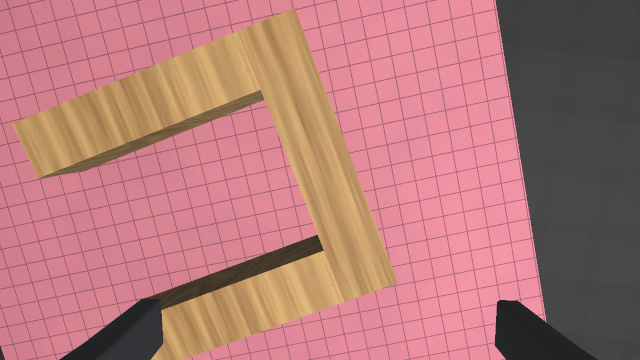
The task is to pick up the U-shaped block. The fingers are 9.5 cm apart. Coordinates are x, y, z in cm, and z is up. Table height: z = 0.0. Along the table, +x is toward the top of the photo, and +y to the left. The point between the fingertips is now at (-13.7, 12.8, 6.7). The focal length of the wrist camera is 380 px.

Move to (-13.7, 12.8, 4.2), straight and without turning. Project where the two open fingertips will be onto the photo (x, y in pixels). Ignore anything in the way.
(192, 287) and (463, 288)

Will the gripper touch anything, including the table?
No.

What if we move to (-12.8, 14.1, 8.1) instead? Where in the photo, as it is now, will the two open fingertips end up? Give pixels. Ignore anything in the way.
(82, 313) and (465, 315)

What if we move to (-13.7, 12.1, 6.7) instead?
(186, 322) and (521, 324)

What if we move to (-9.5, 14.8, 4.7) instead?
(121, 170) and (413, 169)

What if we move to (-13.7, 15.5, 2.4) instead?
(142, 268) and (379, 268)

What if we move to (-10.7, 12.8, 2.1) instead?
(208, 193) and (448, 193)
